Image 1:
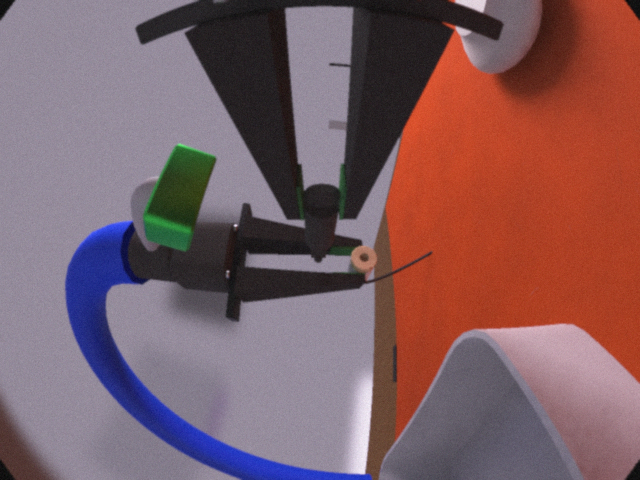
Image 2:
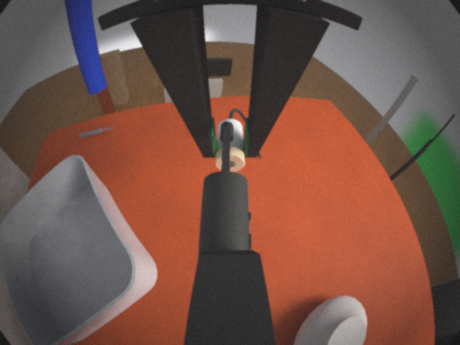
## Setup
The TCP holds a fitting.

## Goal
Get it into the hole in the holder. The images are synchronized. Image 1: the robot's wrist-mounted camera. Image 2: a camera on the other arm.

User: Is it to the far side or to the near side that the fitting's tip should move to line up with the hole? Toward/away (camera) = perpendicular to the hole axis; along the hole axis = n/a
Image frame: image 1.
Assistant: far side
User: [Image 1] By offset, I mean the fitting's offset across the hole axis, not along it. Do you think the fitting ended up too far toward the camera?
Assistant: Yes
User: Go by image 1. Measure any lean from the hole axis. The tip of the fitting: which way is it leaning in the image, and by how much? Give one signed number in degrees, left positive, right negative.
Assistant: 2°
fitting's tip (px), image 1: [318, 259]
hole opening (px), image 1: [364, 257]
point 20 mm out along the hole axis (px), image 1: [369, 244]
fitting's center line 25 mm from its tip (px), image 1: [319, 242]
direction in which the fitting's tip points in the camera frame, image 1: [-0.03, 0.46, 0.89]
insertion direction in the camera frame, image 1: [0.01, 0.47, 0.88]
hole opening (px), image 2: [229, 164]
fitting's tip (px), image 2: [227, 125]
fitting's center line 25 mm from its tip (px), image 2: [225, 171]
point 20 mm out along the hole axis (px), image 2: [229, 193]
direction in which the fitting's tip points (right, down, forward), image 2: [0.01, -0.85, 0.53]
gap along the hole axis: 1 mm
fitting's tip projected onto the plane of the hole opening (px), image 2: [227, 124]
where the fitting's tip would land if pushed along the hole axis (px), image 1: [318, 259]
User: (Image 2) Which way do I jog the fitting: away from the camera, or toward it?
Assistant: away
